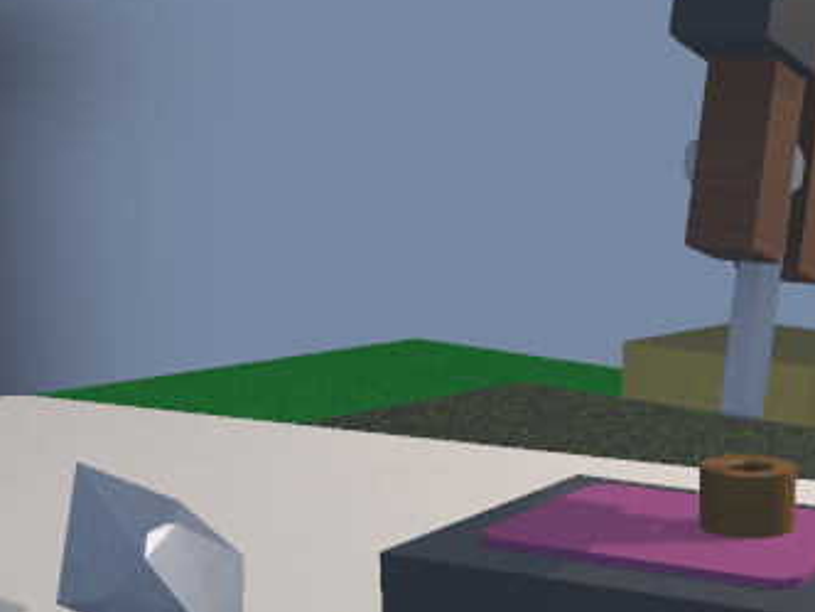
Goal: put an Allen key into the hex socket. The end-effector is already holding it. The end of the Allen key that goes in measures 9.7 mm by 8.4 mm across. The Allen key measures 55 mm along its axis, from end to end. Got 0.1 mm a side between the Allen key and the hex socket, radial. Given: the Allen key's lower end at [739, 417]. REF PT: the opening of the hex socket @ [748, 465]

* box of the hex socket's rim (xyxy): [726, 460, 770, 471]
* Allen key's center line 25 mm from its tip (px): [756, 292]
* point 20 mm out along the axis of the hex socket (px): [750, 367]
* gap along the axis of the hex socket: 10.5 mm
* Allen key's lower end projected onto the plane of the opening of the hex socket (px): [738, 468]
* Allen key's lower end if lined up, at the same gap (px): [749, 414]
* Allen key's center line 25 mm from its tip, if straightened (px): [742, 290]

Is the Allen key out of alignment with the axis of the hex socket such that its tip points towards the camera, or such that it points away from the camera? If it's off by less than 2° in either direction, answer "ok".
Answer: towards

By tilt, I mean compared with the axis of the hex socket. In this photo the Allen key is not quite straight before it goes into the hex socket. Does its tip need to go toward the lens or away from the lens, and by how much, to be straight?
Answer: Away from the lens, 14.3°

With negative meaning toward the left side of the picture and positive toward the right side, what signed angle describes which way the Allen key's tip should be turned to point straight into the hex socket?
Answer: +6.3°
